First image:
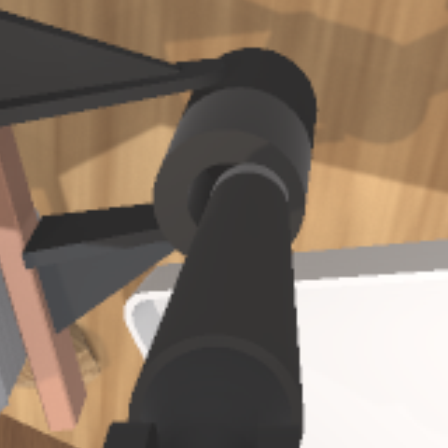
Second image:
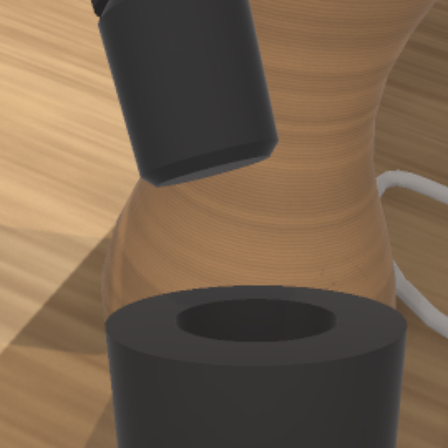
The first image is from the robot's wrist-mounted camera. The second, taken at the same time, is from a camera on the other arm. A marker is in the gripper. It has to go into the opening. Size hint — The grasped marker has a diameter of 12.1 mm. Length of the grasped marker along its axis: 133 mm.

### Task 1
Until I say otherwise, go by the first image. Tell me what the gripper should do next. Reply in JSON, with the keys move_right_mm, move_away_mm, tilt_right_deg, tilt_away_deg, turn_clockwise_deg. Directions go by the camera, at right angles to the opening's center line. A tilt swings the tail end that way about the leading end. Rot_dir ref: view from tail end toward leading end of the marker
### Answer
{"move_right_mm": -3.3, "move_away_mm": 5.9, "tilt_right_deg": 0, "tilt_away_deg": 16, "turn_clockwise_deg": 0}
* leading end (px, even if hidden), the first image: (249, 201)
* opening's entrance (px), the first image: (228, 202)
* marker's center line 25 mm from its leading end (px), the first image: (245, 226)
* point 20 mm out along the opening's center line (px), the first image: (214, 253)
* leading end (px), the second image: (212, 171)
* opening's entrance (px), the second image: (256, 318)
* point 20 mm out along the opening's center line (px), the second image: (254, 44)
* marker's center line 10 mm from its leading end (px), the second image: (180, 39)
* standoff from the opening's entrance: 11.1 mm
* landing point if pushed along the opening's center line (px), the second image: (216, 302)
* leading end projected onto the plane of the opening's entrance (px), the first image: (255, 175)
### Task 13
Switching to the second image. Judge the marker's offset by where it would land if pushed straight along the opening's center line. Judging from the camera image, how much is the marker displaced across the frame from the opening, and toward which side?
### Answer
3.5 mm toward the left
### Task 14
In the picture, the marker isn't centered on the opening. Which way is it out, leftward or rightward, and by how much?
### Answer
Leftward, 3.5 mm
